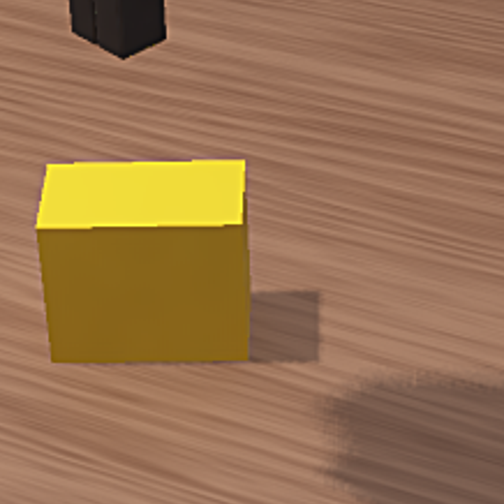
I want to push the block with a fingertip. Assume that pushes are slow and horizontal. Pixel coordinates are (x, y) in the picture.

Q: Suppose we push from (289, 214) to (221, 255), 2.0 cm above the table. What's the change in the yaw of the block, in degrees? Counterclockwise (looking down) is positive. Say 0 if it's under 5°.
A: -8
